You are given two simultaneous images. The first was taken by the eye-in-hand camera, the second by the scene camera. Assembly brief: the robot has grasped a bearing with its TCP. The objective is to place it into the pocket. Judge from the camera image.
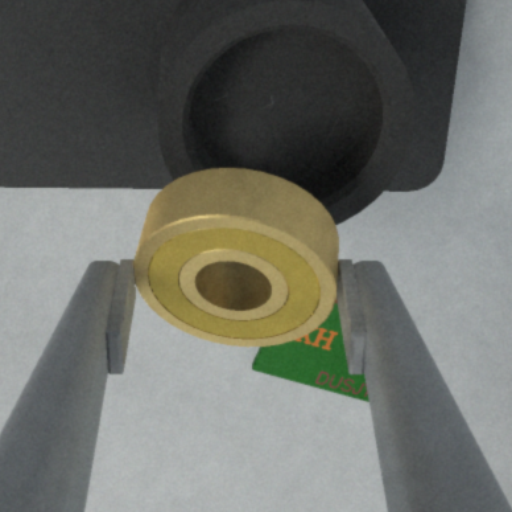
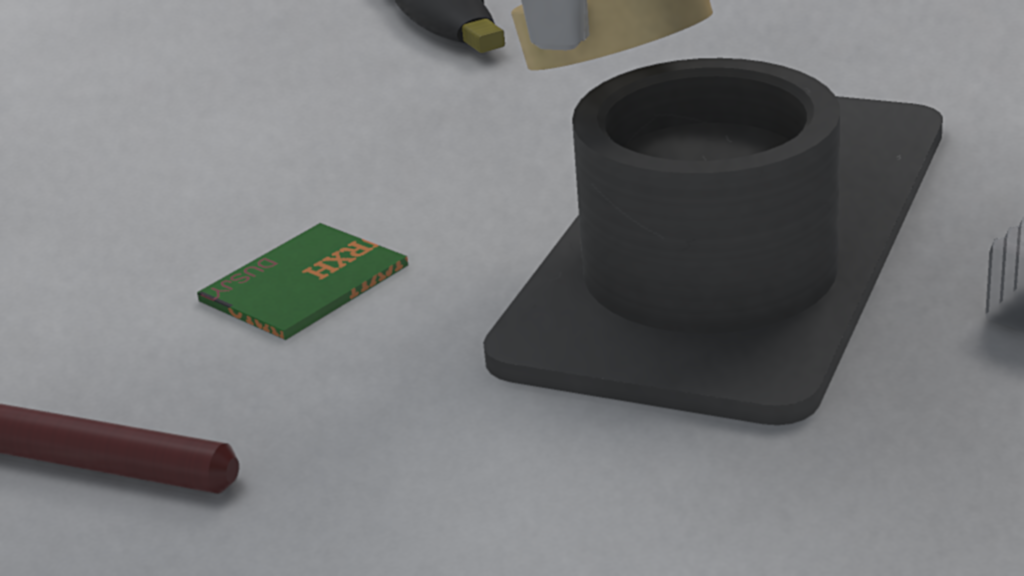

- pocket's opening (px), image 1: [287, 124]
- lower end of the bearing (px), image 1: [241, 237]
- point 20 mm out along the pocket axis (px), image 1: [301, 178]
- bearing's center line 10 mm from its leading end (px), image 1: [233, 284]
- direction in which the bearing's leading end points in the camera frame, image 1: [0.13, -0.61, 0.78]
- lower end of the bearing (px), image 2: [619, 40]
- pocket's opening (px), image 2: [704, 111]
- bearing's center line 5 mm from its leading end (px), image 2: [611, 12]
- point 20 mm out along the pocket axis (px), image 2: [701, 2]
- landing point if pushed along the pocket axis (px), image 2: [622, 83]
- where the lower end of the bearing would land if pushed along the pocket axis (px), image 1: [238, 212]
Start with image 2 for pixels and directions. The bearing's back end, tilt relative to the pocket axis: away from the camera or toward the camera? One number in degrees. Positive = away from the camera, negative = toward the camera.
+16.0
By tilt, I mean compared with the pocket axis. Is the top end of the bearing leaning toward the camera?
No
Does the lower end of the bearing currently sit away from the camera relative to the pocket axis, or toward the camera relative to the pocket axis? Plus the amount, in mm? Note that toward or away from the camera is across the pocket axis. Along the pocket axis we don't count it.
away, 13.3 mm
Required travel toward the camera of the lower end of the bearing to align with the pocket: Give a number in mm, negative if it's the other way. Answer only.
+13.3
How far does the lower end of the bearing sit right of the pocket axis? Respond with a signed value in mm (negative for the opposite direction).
-14.2
